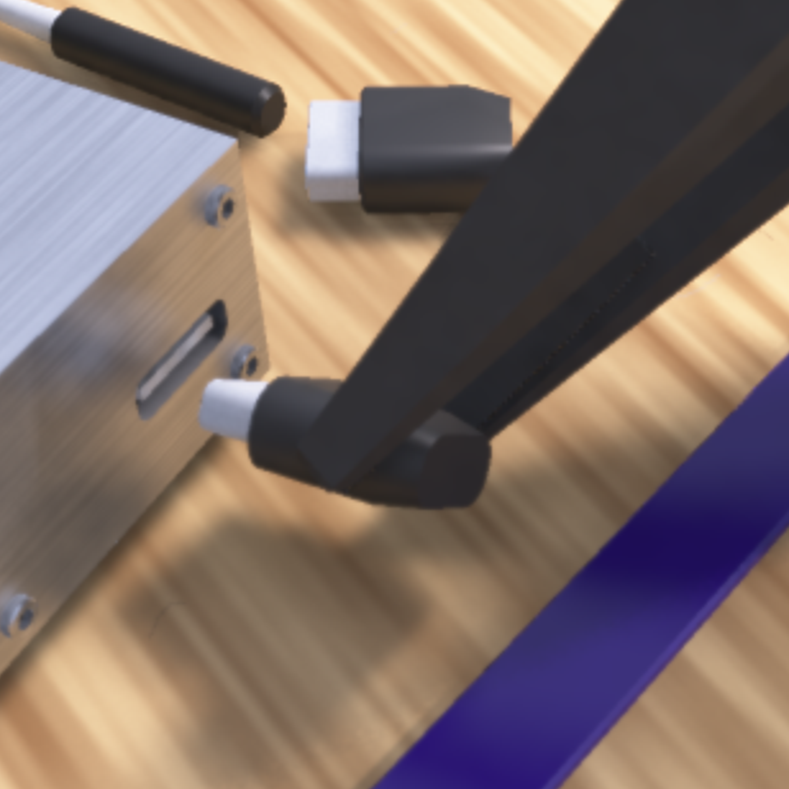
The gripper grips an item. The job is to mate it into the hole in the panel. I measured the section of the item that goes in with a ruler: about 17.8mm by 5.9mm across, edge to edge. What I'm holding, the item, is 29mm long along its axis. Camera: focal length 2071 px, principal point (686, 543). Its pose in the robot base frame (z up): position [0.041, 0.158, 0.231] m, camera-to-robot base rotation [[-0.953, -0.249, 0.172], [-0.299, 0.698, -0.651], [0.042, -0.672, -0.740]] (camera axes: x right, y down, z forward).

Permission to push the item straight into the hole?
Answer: No. Swing the item's rear end 3° toward the bottom of the picture and 5° to the far side, pivoting on its tip. Turn it 41° counterclockwise, as seen from its rear end. Move the item 3 mm toward the top of the picture and 3 mm to the near side. Then guide it straight in.

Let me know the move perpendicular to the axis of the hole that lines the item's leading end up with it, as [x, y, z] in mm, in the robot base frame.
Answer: [0.0, 0.0, 4.1]

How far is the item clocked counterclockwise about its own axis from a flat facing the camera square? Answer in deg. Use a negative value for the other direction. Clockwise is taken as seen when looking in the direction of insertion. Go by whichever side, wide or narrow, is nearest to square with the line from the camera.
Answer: +8

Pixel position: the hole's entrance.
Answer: (183, 359)

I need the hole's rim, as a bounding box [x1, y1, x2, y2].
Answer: [132, 292, 229, 428]

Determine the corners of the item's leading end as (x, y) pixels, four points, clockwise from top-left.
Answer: (205, 378), (289, 383), (278, 430), (193, 429)

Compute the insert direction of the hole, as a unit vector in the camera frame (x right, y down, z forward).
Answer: [-0.91, -0.33, 0.25]

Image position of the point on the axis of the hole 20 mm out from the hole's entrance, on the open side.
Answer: (332, 414)

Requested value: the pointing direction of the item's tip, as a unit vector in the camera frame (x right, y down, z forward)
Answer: [-0.90, -0.28, 0.32]

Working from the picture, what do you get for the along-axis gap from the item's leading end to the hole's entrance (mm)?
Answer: 8

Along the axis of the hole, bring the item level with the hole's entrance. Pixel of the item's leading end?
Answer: (187, 384)

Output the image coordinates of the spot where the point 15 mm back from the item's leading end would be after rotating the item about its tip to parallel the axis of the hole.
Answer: (355, 446)
